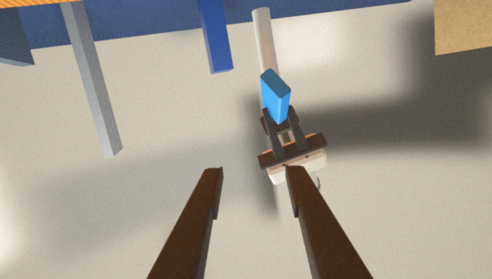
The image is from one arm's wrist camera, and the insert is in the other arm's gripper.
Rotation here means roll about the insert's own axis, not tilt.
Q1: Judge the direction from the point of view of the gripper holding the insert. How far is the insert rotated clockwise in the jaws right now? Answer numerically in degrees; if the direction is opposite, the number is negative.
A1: 20
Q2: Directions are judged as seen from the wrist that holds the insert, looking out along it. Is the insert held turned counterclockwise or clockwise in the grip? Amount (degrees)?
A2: 20° clockwise
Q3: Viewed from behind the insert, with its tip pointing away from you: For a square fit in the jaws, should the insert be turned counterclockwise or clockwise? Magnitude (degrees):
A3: 20° counterclockwise
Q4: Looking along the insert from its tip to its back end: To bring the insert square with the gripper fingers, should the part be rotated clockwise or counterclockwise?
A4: clockwise
